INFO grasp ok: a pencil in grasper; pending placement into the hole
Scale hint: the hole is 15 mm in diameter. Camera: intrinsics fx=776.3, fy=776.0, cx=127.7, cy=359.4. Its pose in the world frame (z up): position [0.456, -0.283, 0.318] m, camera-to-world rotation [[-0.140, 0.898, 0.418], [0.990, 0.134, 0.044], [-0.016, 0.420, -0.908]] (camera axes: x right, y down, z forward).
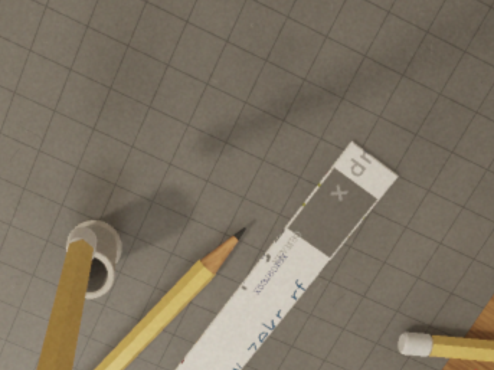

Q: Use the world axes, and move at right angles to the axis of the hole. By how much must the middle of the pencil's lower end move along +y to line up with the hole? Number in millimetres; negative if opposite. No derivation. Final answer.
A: +3.3
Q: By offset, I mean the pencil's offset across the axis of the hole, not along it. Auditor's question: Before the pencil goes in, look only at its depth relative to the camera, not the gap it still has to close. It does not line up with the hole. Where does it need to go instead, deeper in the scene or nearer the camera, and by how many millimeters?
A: Deeper in the scene, 18.2 mm
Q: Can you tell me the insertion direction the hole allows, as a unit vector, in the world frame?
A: [0.00, 0.00, -1.00]
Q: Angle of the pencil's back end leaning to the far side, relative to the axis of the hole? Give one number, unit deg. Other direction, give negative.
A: +5
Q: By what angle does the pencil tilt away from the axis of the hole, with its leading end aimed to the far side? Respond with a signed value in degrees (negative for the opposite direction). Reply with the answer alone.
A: -5
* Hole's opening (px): (88, 274)
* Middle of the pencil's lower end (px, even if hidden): (83, 239)
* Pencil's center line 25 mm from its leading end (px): (77, 266)
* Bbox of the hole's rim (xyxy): [69, 256, 107, 292]
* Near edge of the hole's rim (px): (92, 257)
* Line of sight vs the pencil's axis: 22°
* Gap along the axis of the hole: 15.9 mm
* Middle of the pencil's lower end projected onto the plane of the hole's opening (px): (86, 227)
